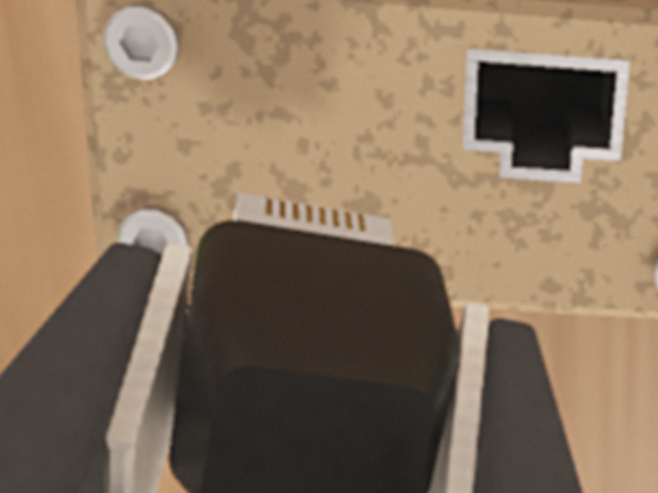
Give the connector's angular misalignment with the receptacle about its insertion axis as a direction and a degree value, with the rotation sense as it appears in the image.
clockwise 9.7 deg
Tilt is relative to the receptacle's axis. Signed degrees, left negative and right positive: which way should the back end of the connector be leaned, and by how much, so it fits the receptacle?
-8.5°
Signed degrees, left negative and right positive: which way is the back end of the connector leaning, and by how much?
+8.5°
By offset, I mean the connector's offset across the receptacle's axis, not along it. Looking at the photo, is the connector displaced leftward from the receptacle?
Yes
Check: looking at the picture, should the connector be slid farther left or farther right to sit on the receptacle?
Farther right
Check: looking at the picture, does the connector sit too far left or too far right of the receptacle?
Too far left
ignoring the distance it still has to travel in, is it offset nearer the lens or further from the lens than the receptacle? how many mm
further from the lens, 11.3 mm
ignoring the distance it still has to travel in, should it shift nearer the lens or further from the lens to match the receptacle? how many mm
nearer the lens, 11.3 mm
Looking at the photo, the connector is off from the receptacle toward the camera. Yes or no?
No
